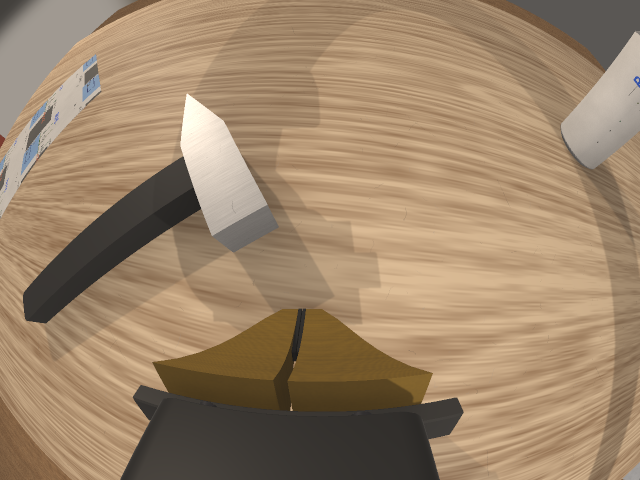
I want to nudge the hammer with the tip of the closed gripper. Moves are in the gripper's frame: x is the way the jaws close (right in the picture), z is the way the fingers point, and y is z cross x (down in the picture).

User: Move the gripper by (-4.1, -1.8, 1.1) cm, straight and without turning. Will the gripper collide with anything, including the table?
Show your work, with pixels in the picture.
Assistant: Path of the gripper's tip: (302, 312) to (210, 260)
Height above the table: 1.2 cm to 1.4 cm
Nothing is in the way.
Answer: No

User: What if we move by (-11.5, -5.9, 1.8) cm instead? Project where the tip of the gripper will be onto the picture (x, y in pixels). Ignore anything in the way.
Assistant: (96, 184)

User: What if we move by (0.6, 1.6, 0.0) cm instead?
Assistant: (317, 343)

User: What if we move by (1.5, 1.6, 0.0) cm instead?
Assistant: (339, 342)

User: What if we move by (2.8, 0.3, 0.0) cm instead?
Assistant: (372, 316)
